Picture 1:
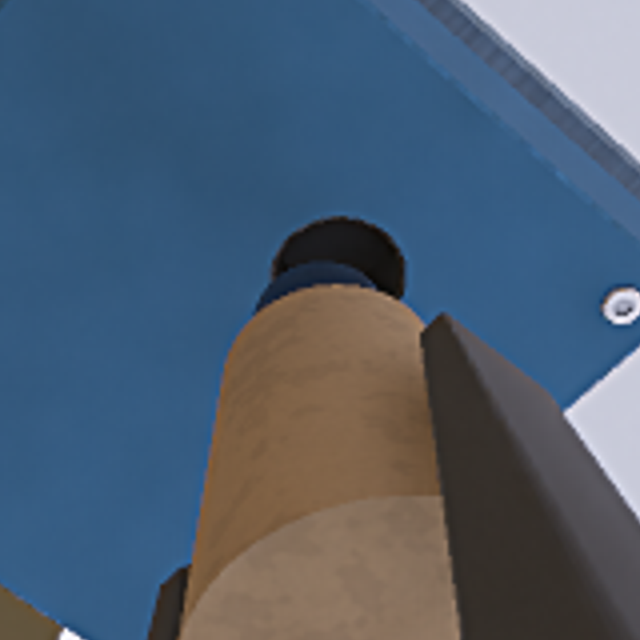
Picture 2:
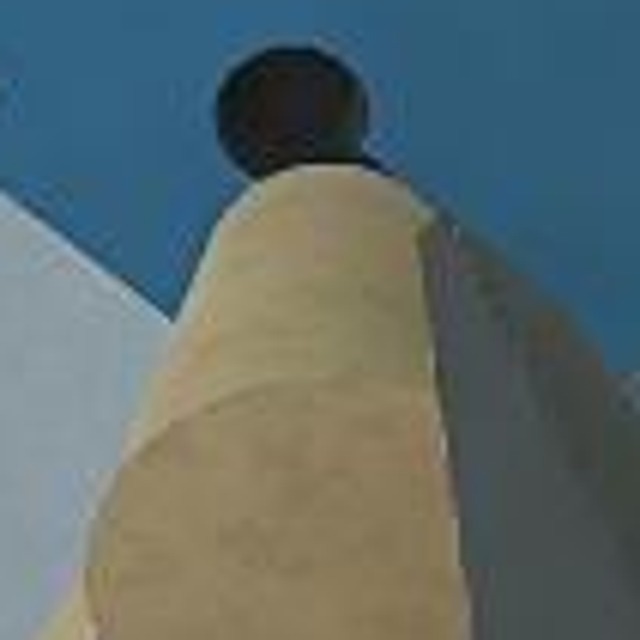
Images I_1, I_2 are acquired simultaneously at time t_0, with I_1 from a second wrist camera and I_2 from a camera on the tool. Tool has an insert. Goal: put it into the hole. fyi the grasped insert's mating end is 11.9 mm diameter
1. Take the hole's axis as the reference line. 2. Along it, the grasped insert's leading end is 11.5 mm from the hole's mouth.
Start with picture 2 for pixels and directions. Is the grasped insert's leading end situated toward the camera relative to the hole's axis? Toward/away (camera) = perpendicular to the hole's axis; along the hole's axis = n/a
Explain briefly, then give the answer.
Picture 2: leading end at (328, 208), hole at (291, 116)
Picture 1: leading end at (318, 317), hole at (338, 278)
Let g be the gap along the axis, d the offset away from picture 2's camera, and s the offset to the right in picture 2
s ≈ 2.2 mm
In picture 2 it looks 7.4 mm out along the axis: 0.45 g + 0.89 d - 0.01 s = 7.4
In picture 1 it looks 3.2 mm out along the axis: 0.48 g - 0.88 d - 0.01 s = 3.2
Solving: g = 11.4 mm, d = 2.6 mm
Final answer: No
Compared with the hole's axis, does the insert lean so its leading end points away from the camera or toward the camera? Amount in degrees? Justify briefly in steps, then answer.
If it were straight, the insert would be seen about 30° from end-on
It's seen about 28° from end-on
Its rear end leans 30 - 28 = 2° toward the camera, so its leading end points away from the camera
Final answer: Away, 2°
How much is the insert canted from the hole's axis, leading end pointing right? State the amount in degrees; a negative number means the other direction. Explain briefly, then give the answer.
Leading end at (328, 208)
30 mm back along its center line: (329, 424)
If it were straight, that would be at (354, 431)
The difference has a component of 24.2 px left
At about 15.07 px/mm, that's 24.2 / 15.07 = 1.6 mm
Its rear end leans asin(1.6 / 30) = 3° that way, so its leading end points right
Final answer: 3
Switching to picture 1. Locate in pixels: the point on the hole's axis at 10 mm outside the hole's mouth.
(344, 330)
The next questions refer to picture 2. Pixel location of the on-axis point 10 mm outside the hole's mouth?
(296, 174)
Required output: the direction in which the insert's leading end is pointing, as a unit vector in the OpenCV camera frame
[0.03, -0.46, 0.89]
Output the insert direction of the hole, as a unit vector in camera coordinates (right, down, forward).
[-0.03, -0.48, 0.88]
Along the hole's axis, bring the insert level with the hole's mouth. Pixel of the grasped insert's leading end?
(320, 140)
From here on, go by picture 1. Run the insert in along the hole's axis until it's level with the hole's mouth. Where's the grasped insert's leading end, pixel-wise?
(312, 257)
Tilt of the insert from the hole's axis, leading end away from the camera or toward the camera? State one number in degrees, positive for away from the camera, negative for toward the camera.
-1
